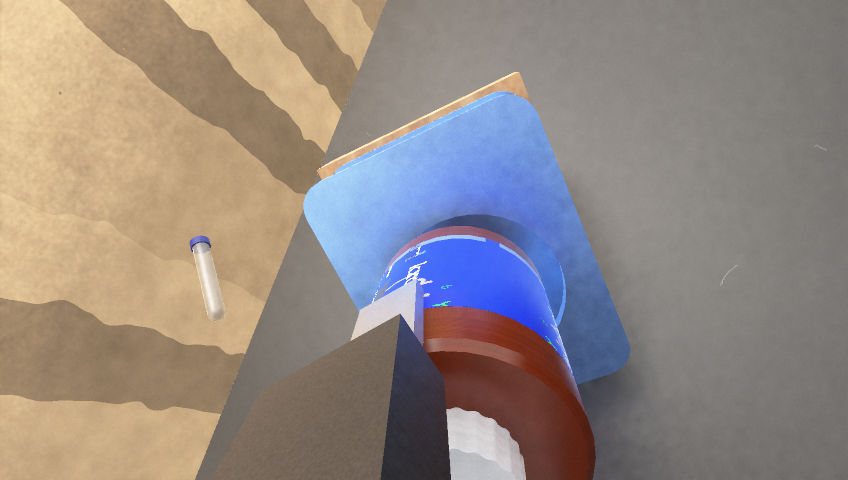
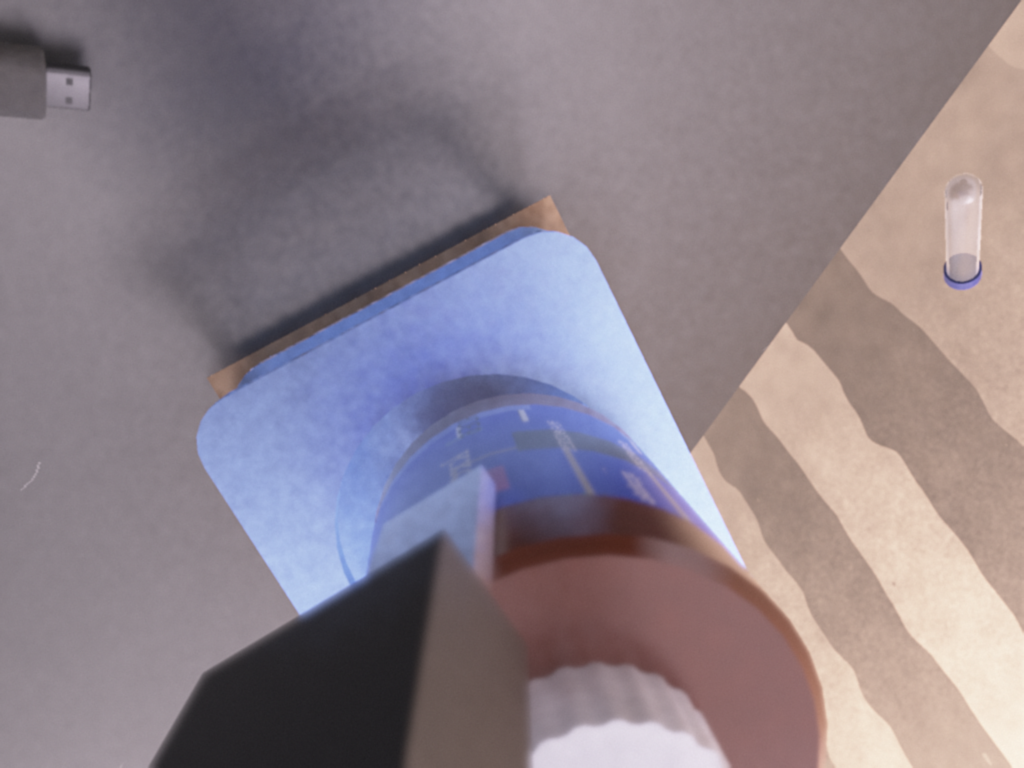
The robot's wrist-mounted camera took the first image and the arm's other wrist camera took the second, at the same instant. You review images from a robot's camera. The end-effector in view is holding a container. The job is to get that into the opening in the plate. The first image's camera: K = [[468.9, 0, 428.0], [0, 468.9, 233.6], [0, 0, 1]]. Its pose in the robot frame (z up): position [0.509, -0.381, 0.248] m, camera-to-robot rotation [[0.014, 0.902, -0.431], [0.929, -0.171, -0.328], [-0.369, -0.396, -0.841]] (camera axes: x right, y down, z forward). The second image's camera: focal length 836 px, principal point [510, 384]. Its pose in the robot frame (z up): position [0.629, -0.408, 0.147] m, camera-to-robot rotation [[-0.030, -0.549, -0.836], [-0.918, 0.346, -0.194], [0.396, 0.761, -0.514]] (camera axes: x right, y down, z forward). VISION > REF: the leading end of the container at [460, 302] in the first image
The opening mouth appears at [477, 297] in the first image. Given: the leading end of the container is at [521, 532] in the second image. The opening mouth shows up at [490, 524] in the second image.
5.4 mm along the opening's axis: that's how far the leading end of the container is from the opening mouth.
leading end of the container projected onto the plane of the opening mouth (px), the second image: [518, 523]
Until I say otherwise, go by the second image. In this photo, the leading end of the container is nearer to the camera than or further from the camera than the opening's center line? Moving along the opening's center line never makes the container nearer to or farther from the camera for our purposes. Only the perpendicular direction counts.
further
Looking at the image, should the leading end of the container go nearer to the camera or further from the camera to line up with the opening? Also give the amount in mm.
2 mm nearer
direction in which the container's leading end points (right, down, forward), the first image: [0.09, -0.32, 0.94]
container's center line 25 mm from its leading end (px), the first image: [459, 335]
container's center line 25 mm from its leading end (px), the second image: [535, 581]
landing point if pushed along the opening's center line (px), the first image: [461, 296]
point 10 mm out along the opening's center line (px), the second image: [494, 541]
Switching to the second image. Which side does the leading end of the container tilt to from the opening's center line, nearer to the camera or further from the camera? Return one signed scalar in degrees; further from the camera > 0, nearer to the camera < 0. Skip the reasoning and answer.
0.0
